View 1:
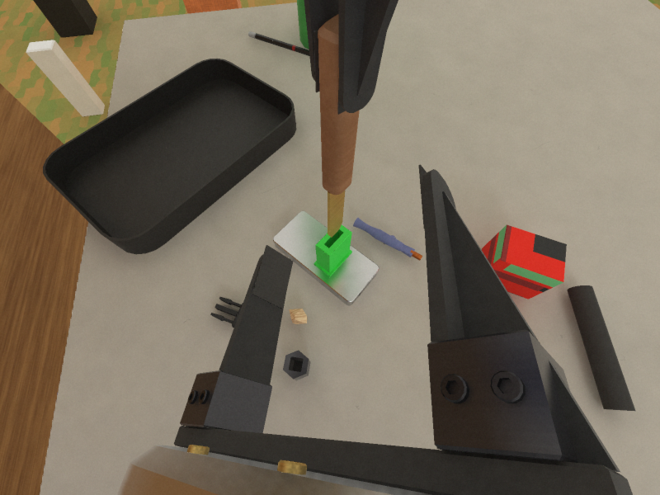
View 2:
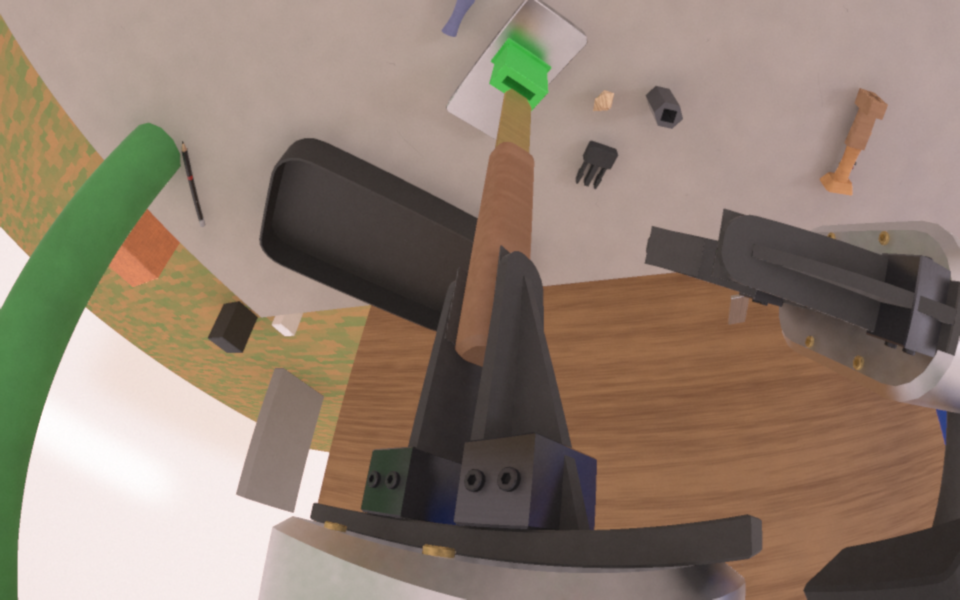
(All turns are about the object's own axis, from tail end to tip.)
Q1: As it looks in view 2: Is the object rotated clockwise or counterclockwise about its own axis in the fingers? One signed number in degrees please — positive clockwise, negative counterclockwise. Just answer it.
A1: -14.8
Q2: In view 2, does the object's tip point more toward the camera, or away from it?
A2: Away
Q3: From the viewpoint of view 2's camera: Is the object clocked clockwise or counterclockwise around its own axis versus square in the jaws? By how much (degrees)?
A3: Counterclockwise, 14.8°
